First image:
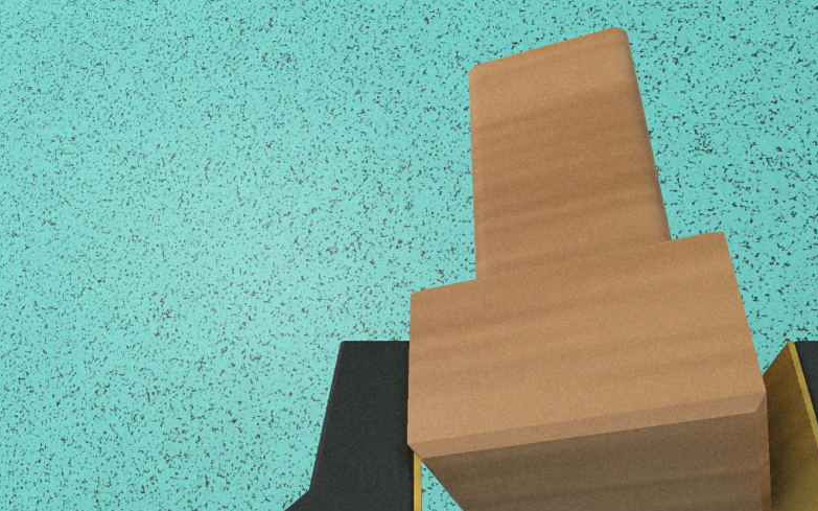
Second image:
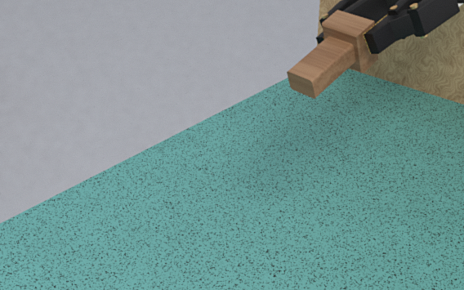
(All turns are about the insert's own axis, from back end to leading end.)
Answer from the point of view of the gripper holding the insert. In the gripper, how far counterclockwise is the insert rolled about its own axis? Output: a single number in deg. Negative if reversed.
20
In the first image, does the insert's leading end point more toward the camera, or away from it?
Away
